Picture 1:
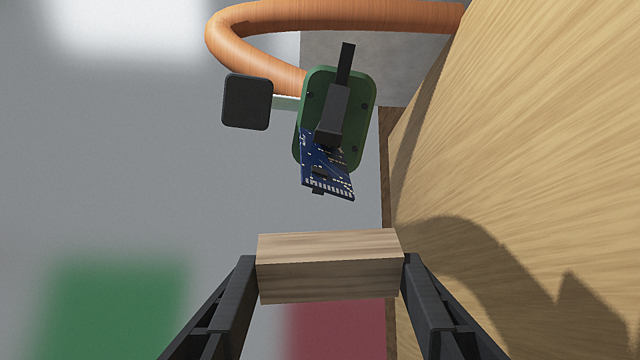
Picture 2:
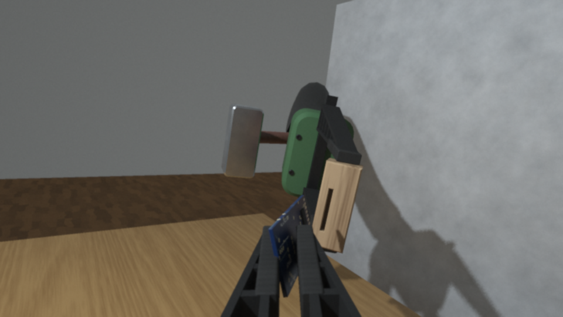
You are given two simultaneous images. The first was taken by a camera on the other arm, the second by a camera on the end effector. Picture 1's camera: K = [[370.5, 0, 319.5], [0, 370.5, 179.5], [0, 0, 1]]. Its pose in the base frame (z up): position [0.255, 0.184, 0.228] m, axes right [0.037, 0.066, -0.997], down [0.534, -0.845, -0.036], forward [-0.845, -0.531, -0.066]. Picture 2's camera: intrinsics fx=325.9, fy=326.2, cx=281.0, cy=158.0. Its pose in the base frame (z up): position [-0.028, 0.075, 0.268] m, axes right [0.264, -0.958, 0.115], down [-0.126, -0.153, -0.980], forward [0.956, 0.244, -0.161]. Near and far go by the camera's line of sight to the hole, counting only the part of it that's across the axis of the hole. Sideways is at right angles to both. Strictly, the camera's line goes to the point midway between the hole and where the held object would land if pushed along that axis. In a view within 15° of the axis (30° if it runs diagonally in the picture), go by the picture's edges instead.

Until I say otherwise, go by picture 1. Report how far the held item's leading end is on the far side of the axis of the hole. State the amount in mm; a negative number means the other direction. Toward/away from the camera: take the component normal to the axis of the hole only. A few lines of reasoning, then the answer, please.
Picture 1: tip at [328, 192], hole at [333, 241]
Picture 2: tip at [307, 218], hole at [326, 210]
Let g be the gap along the axis, d the offset away from picture 1's camera, and s the offset to the right in picture 1
s ≈ 0.9 mm
In picture 1 it looks 20.3 mm out along the axis: 0.67 g - 0.74 d = 20.3
In picture 2 it looks -6.5 mm across the axis (right is positive): 0.99 d + 0.11 s = -6.5
Solving: g = 22.9 mm, d = -6.7 mm
=> -6.7
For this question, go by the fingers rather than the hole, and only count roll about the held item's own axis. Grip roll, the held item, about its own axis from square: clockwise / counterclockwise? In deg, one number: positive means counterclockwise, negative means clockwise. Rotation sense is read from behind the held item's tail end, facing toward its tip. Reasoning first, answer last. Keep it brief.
Across its tip, its midline runs from [302, 183] to [354, 200]
Square in the fingers, that would run from [300, 188] to [356, 196]
So it's rolled about 11° counterclockwise
=> 11
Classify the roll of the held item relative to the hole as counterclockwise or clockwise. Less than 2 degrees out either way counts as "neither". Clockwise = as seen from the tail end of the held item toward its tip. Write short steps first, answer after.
Across its tip, its midline runs from [302, 183] to [354, 200]
Matched to the hole, that would run from [299, 193] to [357, 191]
So it's rolled about 24° counterclockwise
=> counterclockwise
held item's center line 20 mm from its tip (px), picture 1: [325, 167]
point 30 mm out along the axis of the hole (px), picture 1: [327, 195]
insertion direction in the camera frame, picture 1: [0.06, 0.53, -0.84]
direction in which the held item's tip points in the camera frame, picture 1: [0.06, 0.53, -0.84]
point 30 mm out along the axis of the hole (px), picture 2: [318, 226]
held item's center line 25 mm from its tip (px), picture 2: [296, 234]
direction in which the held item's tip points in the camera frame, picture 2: [0.26, -0.10, 0.96]
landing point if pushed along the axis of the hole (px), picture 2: [315, 207]
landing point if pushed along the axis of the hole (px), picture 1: [334, 227]
